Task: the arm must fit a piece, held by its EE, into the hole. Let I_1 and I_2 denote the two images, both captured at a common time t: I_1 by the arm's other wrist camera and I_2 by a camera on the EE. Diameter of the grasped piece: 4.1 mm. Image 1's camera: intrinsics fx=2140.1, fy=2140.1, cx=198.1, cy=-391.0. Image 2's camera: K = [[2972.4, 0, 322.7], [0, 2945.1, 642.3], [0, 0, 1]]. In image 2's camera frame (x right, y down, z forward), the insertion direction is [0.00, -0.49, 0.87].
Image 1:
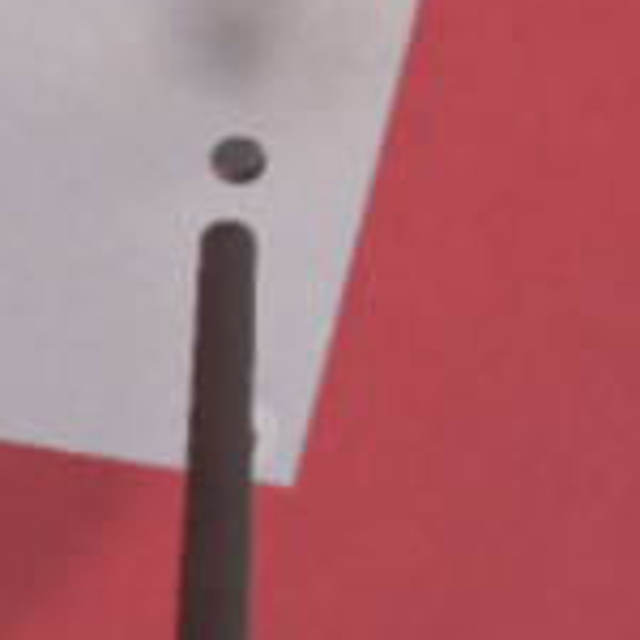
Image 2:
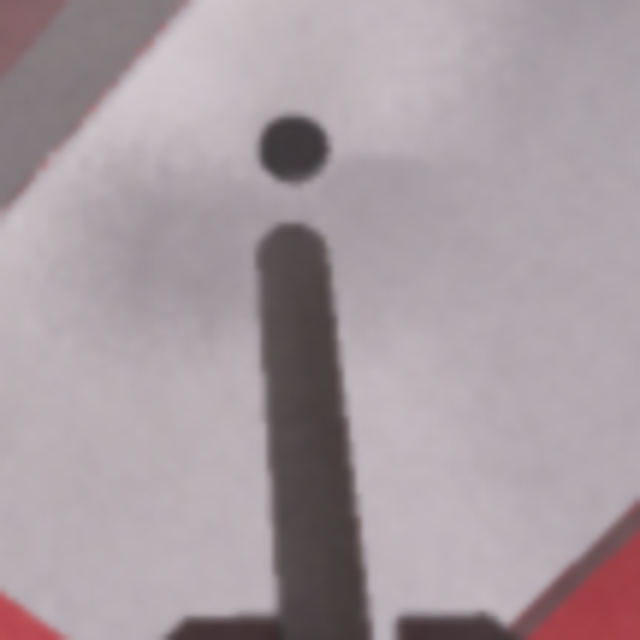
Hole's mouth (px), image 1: (238, 160)
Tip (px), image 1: (228, 241)
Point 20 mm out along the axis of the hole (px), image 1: (243, 328)
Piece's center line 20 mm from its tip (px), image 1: (220, 443)
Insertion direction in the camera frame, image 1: [0.00, -0.32, 0.95]
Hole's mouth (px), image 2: (293, 149)
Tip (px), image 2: (292, 255)
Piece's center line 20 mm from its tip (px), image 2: (305, 402)
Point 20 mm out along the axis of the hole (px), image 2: (289, 276)
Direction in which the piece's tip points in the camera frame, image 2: [-0.04, -0.49, 0.87]
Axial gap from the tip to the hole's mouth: 12.4 mm
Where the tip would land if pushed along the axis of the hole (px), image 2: (294, 177)
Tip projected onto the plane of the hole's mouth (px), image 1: (226, 143)

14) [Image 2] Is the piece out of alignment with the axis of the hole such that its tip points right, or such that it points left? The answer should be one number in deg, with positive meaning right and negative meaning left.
-3

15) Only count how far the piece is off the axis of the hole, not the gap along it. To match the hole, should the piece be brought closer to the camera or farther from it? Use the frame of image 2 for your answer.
Closer

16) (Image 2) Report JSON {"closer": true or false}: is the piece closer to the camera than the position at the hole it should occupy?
{"closer": false}

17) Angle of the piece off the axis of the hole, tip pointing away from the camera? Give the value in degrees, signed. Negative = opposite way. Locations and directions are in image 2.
0
